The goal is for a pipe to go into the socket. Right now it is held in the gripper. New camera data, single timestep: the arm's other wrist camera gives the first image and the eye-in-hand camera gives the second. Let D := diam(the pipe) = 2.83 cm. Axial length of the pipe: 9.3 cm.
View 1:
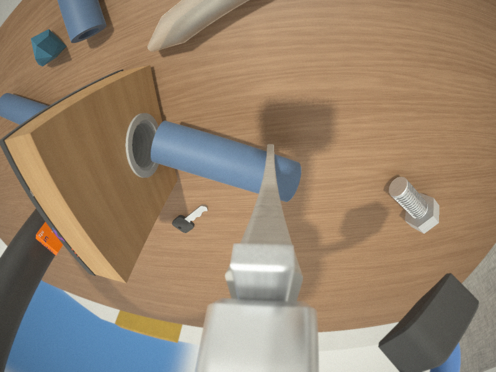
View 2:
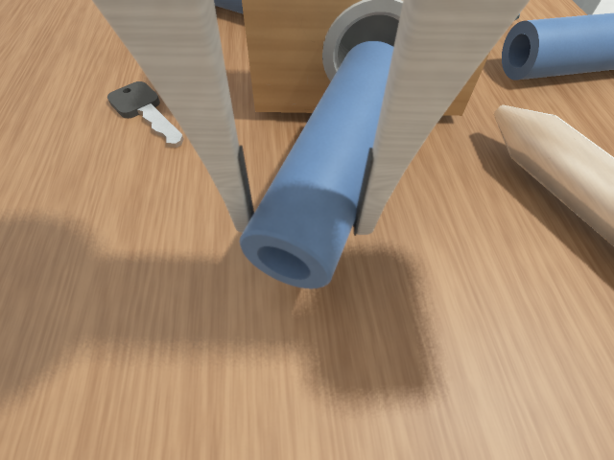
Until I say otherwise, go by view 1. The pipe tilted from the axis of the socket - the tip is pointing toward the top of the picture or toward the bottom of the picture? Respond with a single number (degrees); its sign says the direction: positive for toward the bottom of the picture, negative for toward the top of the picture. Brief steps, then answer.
Tip at [159, 141]
50 mm back along its center line: [231, 162]
If it were straight, that would be at [233, 139]
The difference has a component of 24.3 px toward the bottom of the picture
At about 1.6 px/mm, that's 24.3 / 1.6 = 15.2 mm
Its back end leans asin(15.2 / 50) = 18° that way, so its tip points toward the top of the picture
Answer: -18
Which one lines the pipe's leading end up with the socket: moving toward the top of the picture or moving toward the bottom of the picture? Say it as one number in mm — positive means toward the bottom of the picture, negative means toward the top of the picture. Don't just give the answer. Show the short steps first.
Tip at [159, 141], socket at [146, 145]
Gap along the axis ≈ 8.0 mm
Pushed straight in, it lands at [149, 141]
Its miss has a component of 3.2 px toward the top of the picture
Scale that way ≈ 1.5 px/mm
Offset = 3.2 / 1.5 = 2.1 mm
Answer: 2.1
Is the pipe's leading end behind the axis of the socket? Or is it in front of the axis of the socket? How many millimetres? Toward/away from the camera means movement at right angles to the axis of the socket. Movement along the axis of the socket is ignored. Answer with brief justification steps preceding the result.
View 1: tip at [159, 141], socket at [146, 145]
View 2: tip at [375, 75], socket at [374, 54]
Let g be the gap along the axis, d the offset away from view 1's camera, and s the offset downward in view 1
s ≈ -2.2 mm
In view 1 it looks 8.6 mm out along the axis: 0.85 g + 0.53 d = 8.6
In view 2 it looks -1.0 mm across the axis (right is positive): -0.72 d - 0.7 s = -1.0
Solving: g = 7.9 mm, d = 3.5 mm
Answer: 3.5 mm behind
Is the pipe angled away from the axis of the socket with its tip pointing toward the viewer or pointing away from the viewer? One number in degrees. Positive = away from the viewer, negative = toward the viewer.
-12
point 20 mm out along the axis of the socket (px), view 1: [173, 144]
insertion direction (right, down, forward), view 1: [-0.99, -0.03, 0.12]
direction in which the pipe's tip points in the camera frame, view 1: [-0.95, -0.29, -0.13]
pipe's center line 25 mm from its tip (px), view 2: [356, 113]
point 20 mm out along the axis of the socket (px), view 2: [379, 84]
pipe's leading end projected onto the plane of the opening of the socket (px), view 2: [373, 64]
